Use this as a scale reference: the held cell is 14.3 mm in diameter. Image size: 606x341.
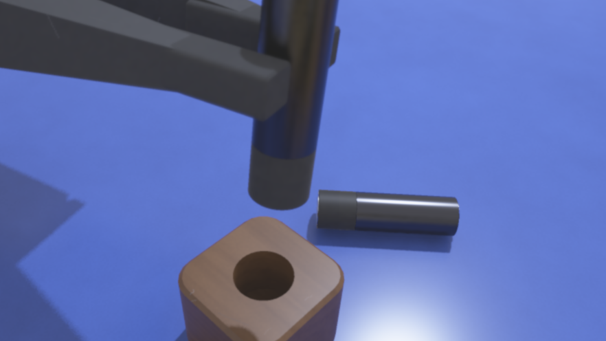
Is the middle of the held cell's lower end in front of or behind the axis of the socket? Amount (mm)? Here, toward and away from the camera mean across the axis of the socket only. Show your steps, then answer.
Bottom at (278, 192), socket at (263, 274)
Gap along the axis ≈ 36.0 mm
Pushed straight in, it lands at (276, 286)
Its miss has a component of 11.7 px toward the viewer
Scale that way ≈ 2.97 px/mm
Offset = 11.7 / 2.97 = 3.9 mm
=> 3.9 mm in front
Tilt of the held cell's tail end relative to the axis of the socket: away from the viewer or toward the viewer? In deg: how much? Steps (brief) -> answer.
Bottom at (278, 192)
30 mm back along its center line: (292, 71)
If it were straight, that would be at (281, 82)
The difference has a component of 12.2 px away from the viewer
At about 2.8 px/mm, that's 12.2 / 2.8 = 4.4 mm
Its tail end leans asin(4.4 / 30) = 8° that way, so its bottom points toward the viewer
=> 8° away
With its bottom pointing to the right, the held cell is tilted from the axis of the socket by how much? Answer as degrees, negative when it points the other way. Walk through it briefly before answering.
Bottom at (278, 192)
30 mm back along its center line: (292, 71)
If it were straight, that would be at (281, 82)
The difference has a component of 10.9 px to the right
At about 5.07 px/mm, that's 10.9 / 5.07 = 2.1 mm
Its tail end leans asin(2.1 / 30) = 4° that way, so its bottom points to the left
=> -4
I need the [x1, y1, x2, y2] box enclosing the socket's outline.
[232, 251, 294, 300]
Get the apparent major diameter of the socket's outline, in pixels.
62
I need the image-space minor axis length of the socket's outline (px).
50
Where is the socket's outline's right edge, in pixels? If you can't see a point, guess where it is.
(294, 275)
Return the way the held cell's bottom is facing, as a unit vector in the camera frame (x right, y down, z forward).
[-0.10, 0.83, 0.55]
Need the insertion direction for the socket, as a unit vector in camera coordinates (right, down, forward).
[-0.03, 0.74, 0.67]
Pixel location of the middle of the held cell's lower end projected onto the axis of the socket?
(263, 180)
